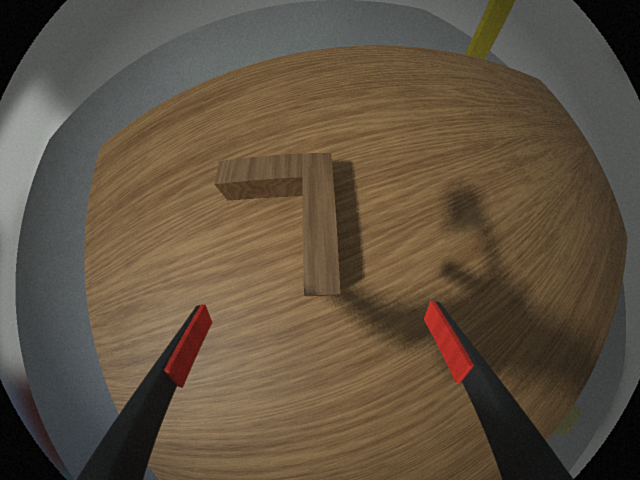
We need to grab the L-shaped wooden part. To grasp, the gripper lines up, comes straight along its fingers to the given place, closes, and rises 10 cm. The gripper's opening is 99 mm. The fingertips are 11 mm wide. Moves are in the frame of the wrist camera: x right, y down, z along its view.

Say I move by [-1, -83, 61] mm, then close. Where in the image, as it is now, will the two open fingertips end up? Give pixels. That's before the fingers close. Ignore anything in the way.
[250, 171] and [385, 170]

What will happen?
A finger hits the L-shaped wooden part on the way in.
